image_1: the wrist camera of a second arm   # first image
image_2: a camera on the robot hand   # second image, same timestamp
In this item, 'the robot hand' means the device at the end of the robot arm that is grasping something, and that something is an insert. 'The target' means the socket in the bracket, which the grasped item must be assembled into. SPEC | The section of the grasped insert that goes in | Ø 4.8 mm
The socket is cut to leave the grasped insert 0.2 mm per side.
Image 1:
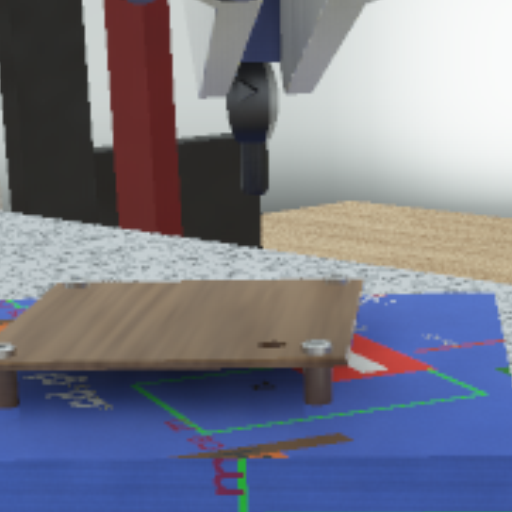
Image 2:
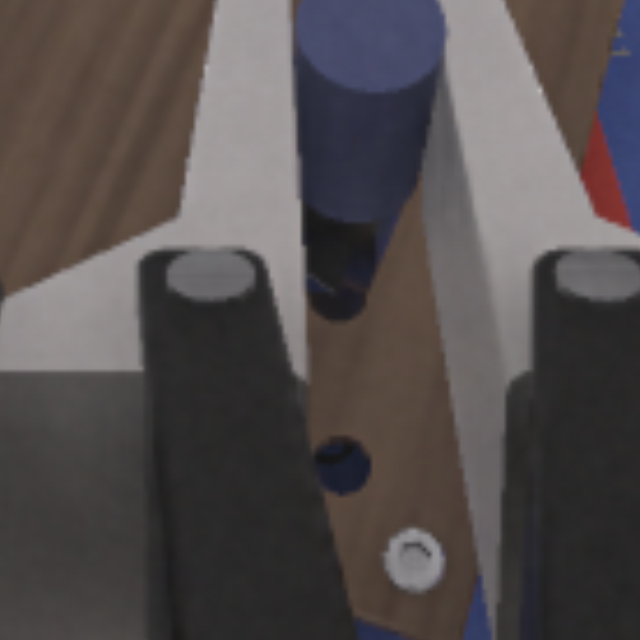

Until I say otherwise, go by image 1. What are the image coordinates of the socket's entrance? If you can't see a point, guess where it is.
(272, 344)

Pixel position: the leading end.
(254, 193)

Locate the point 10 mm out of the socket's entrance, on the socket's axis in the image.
(269, 288)

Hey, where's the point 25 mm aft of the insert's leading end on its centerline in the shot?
(251, 43)

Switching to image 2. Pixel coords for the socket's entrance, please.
(341, 464)

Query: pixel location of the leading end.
(336, 299)

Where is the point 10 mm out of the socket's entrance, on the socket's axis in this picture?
(346, 417)

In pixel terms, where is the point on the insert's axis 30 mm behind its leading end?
(361, 103)

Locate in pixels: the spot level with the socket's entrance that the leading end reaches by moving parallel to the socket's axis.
(325, 435)

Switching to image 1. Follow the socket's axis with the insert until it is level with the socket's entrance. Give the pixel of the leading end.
(261, 342)

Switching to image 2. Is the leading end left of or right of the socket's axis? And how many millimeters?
Left, 1.7 mm

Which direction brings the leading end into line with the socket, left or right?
Right

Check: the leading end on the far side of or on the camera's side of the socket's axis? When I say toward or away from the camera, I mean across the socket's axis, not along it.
Far side

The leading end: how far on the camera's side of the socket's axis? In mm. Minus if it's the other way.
-2.4
